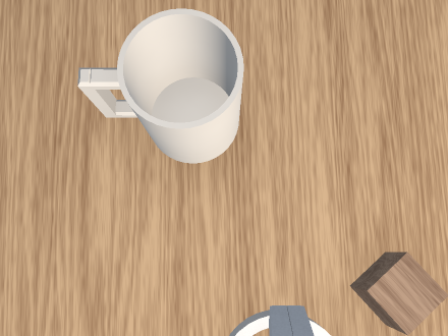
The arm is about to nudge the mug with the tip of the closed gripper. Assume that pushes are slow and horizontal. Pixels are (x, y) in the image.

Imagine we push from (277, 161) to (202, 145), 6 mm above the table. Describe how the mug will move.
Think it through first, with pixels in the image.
In the image, it goes mostly left.
The center of mass is at (179, 100). Projected to the push's height, it's at (184, 116).
The push's line passes below the center of mass.
Pushing left, below the center of mass, turns it clockwise.
Answer: It slides, and turns clockwise by about 15° (seen from above).
